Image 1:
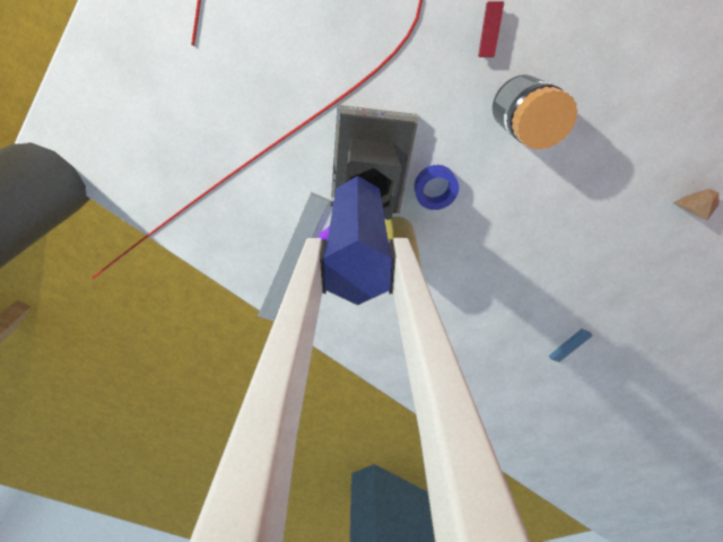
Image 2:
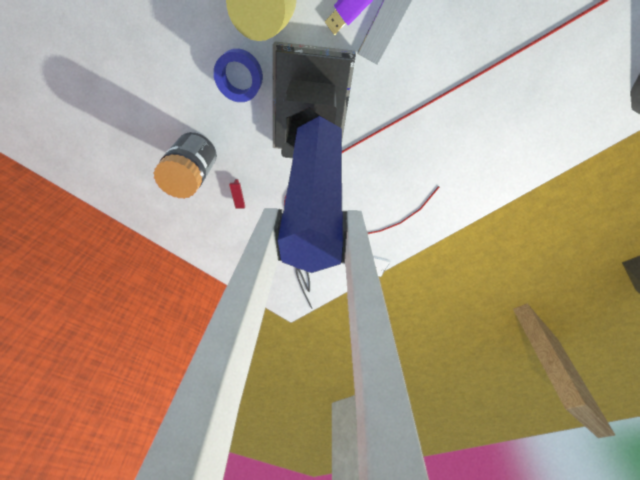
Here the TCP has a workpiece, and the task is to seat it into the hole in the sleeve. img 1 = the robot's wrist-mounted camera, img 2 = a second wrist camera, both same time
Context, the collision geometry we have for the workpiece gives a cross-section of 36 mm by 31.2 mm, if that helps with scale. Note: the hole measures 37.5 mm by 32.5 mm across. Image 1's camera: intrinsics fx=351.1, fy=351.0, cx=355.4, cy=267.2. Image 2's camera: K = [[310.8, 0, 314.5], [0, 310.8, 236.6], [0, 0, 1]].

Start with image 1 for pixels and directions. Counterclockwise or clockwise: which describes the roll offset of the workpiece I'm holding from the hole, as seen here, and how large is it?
Counterclockwise, 6°.
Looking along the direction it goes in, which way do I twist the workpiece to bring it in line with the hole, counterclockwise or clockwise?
Twist it 6° clockwise.
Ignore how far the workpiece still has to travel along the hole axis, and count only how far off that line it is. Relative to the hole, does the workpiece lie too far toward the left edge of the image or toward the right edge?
It lies too far toward the left edge.
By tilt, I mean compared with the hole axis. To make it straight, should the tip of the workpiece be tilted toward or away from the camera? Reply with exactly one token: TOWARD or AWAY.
TOWARD
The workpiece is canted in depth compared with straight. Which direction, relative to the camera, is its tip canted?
Away from the camera
